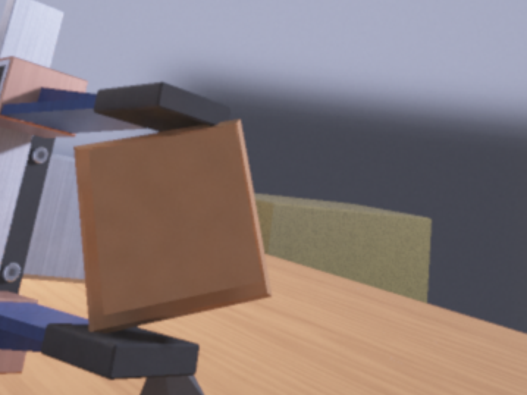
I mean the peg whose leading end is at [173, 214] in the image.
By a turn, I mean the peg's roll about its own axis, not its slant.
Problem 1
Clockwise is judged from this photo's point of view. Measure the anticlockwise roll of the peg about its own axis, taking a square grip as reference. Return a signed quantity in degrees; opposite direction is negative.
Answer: +18
